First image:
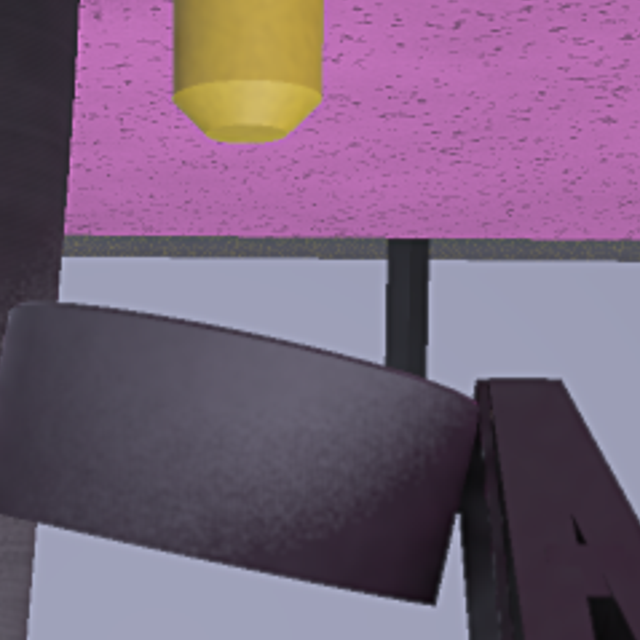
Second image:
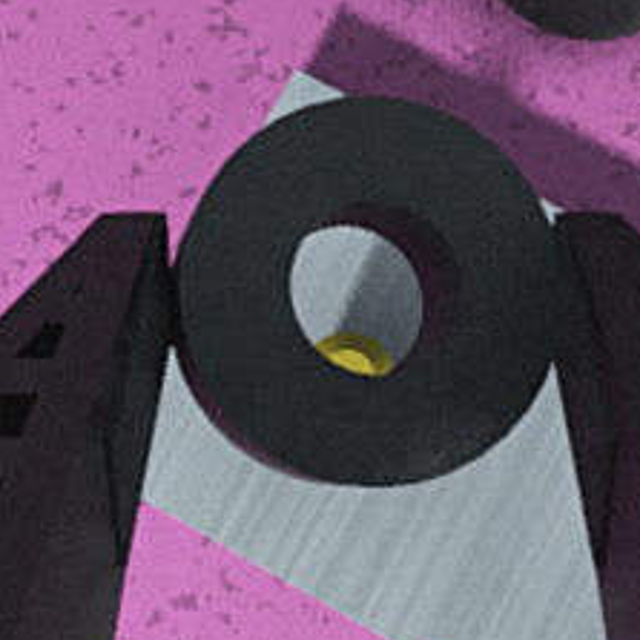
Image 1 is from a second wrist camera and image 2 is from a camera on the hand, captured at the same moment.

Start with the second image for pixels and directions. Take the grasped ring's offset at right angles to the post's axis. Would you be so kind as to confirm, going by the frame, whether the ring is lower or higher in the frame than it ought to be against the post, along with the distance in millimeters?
Higher, 5.0 mm
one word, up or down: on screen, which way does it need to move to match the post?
down
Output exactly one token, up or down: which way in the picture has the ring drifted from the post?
up
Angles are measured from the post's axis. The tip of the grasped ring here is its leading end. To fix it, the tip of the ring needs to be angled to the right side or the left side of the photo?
It needs to be angled to the right side.
